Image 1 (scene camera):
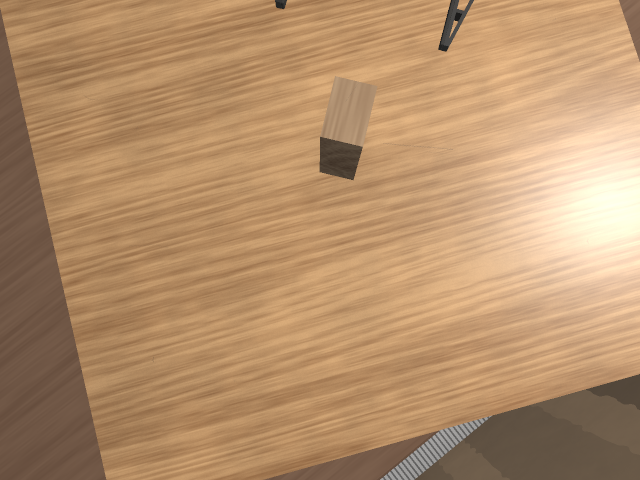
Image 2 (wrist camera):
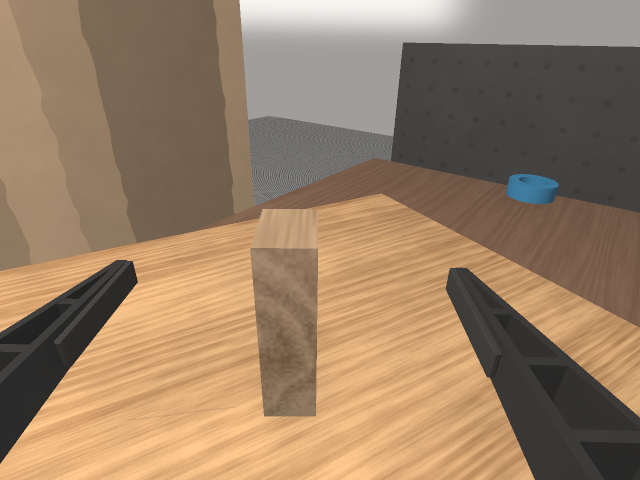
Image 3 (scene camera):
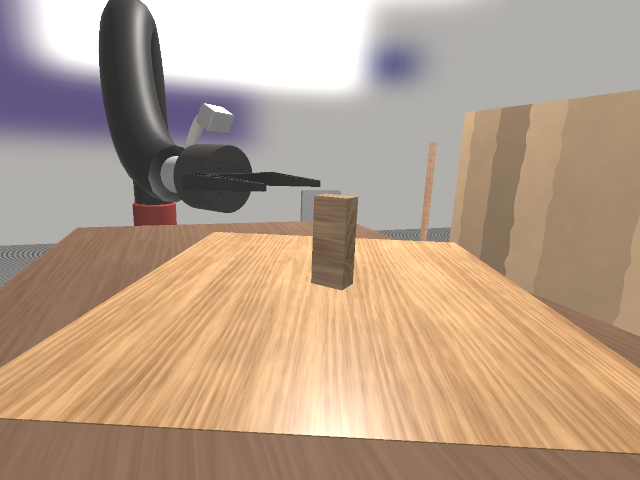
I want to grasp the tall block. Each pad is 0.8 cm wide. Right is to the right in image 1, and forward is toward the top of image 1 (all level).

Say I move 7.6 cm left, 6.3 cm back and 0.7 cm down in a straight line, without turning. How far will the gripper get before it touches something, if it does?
About 5.2 cm
